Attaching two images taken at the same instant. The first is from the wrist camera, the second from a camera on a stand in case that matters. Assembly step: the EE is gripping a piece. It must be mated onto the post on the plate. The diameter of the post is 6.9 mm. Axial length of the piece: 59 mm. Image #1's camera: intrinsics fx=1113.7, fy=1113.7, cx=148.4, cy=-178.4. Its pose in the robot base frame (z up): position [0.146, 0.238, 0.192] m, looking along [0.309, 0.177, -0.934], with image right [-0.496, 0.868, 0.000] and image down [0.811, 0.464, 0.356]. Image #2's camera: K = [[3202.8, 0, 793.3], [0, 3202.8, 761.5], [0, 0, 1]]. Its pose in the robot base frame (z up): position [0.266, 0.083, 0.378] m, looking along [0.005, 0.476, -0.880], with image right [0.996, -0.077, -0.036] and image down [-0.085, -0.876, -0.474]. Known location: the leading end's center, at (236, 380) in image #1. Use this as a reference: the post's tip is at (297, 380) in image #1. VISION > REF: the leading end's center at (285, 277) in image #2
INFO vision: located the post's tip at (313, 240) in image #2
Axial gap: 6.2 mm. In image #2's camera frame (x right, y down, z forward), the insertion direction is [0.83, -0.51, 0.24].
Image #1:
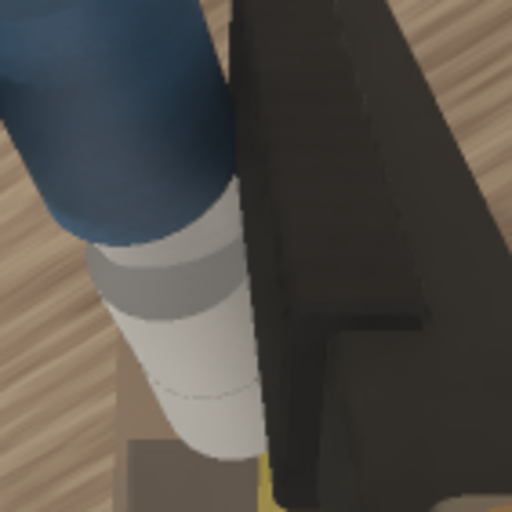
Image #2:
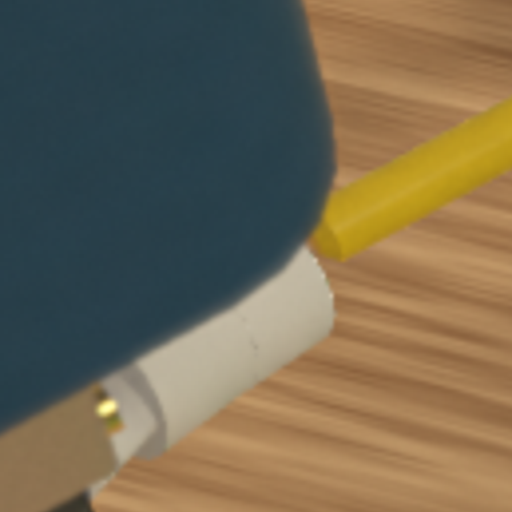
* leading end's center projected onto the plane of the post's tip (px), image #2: (337, 249)
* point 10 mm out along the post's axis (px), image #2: (232, 284)
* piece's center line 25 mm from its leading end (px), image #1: (171, 226)
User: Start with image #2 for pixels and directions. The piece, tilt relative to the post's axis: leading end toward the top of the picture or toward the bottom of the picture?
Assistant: up
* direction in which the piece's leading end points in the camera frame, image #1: [0.26, 0.79, 0.55]
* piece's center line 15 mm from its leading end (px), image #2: (179, 347)
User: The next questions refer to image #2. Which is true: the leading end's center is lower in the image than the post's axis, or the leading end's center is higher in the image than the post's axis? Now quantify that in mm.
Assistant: 2.0 mm lower
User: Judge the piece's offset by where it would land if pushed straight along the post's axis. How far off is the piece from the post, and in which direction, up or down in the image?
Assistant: 2.0 mm down
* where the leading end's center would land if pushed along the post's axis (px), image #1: (235, 428)
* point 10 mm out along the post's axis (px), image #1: (302, 304)
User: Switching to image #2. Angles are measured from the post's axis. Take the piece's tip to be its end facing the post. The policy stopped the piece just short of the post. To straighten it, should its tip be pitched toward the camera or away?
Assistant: Its tip should be pitched toward the camera.
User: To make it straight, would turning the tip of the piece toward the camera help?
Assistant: Yes
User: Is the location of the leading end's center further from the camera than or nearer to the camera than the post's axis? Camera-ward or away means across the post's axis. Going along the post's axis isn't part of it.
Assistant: nearer
